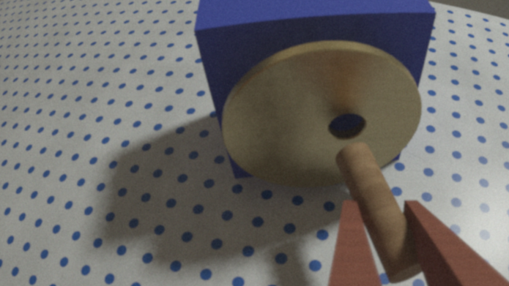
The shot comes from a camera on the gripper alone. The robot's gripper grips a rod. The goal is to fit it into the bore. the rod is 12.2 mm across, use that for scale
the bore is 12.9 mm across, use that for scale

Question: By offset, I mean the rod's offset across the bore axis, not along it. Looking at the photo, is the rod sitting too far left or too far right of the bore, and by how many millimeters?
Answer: Too far left, 0.6 mm
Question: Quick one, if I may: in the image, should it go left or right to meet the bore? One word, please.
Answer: right
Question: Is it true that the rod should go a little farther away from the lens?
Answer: No
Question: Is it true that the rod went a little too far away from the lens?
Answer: Yes
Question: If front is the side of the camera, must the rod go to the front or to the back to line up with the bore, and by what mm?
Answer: To the front, 3.5 mm.
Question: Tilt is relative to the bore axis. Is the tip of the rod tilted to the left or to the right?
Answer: The tip is tilted to the left.
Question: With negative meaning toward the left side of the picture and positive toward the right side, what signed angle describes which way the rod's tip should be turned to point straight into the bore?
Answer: +10°
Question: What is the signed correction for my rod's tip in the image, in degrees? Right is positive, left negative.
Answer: 10°
